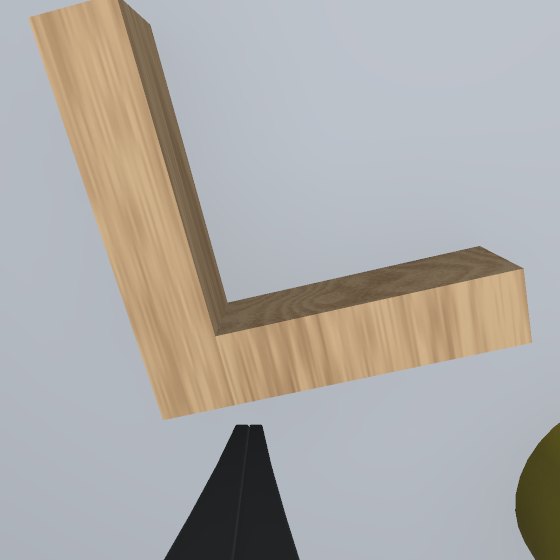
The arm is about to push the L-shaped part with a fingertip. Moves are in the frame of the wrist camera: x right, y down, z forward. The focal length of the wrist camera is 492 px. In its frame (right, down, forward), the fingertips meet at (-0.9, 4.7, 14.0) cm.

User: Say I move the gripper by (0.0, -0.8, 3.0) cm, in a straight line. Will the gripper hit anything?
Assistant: Yes
